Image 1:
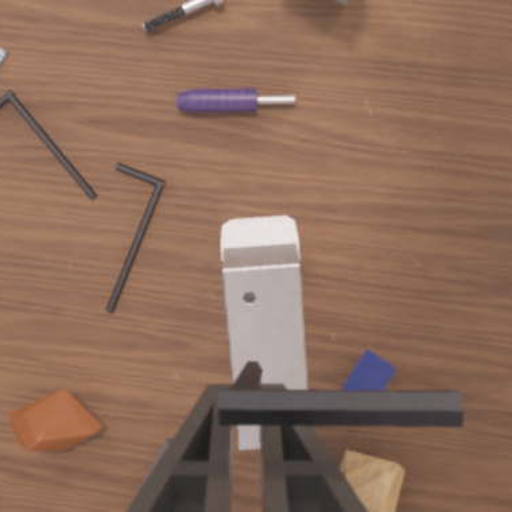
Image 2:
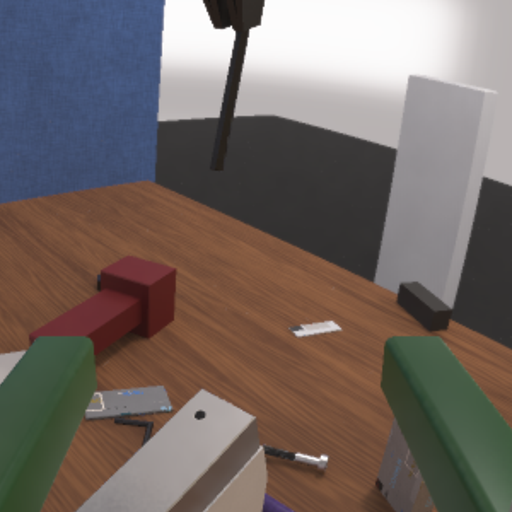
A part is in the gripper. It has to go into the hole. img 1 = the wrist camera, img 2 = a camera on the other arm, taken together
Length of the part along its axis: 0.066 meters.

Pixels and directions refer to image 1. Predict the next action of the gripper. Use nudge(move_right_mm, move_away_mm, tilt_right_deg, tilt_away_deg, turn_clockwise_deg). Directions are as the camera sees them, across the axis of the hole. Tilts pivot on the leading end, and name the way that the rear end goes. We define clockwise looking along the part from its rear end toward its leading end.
nudge(-0.3, 23.4, 1, 28, -4)
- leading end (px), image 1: (252, 370)
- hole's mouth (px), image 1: (249, 297)
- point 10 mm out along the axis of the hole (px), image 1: (249, 312)
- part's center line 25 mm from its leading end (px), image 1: (249, 379)
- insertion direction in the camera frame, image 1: [0.01, -0.23, 0.97]
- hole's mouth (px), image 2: (199, 414)
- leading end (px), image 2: (216, 170)
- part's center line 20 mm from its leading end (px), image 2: (230, 97)
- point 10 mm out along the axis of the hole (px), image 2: (195, 395)
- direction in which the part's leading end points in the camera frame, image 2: [-0.19, 0.94, 0.29]
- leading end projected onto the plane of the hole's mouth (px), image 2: (245, 373)
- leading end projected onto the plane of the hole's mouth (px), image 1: (248, 225)
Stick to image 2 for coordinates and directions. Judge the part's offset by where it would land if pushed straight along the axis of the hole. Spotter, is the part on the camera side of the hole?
No
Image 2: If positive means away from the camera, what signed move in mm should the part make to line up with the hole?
-14.8 mm
